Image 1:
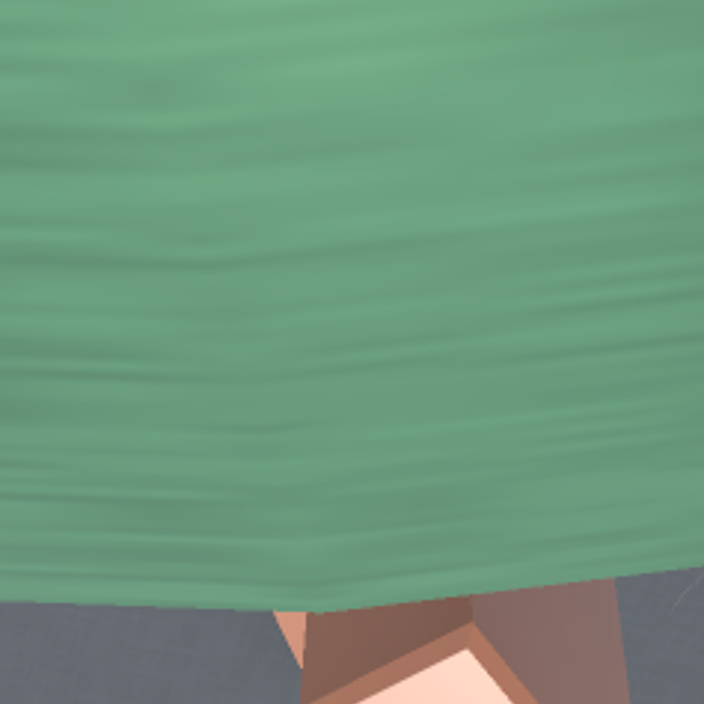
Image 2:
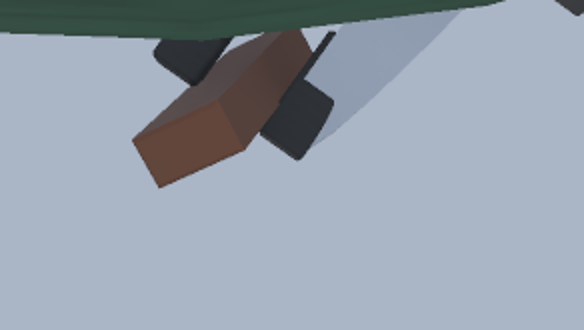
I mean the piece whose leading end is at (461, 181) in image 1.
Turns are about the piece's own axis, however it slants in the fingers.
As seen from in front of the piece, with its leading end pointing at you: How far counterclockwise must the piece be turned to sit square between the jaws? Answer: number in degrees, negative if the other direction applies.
29

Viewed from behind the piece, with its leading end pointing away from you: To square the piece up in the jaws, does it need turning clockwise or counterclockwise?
Clockwise

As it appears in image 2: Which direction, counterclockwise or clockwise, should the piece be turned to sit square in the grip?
Counterclockwise

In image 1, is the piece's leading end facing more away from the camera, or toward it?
Away
